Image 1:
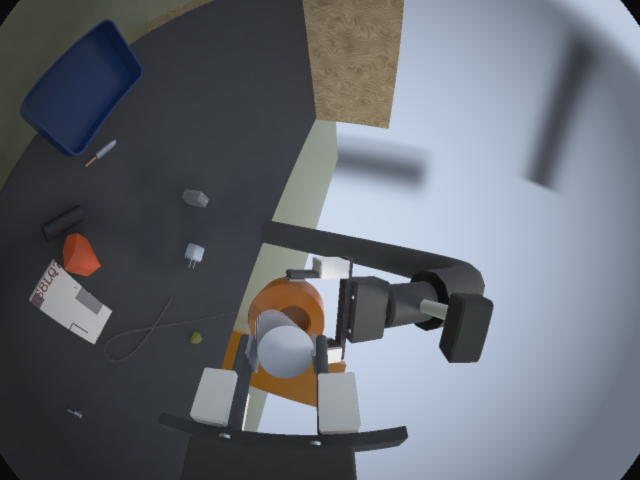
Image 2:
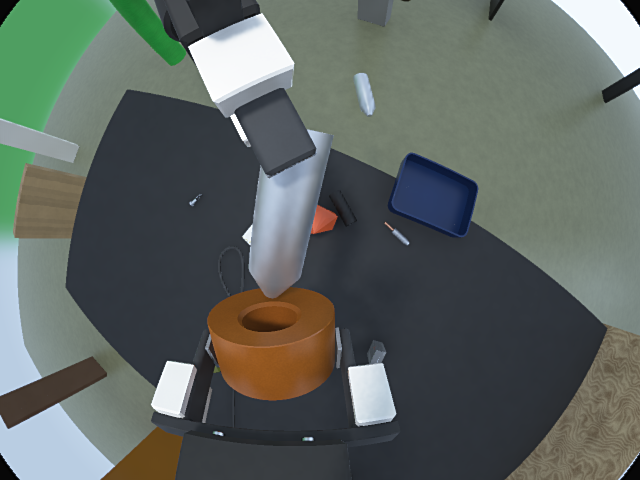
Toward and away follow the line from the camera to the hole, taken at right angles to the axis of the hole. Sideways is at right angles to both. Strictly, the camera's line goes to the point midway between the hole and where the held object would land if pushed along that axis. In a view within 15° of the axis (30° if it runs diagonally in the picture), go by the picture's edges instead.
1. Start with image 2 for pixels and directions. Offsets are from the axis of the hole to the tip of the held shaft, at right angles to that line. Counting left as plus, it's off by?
-2 mm
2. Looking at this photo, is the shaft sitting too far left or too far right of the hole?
It's sitting too far right.
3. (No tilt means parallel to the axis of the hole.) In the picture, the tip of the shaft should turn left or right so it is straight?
right
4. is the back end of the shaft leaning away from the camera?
no
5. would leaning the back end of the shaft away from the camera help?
yes
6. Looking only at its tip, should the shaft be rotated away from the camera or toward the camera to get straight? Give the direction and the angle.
Toward the camera, 19°
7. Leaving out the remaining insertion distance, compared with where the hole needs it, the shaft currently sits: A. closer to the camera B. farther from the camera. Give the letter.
B
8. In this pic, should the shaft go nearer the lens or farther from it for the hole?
Nearer
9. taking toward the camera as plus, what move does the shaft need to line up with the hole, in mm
+17 mm
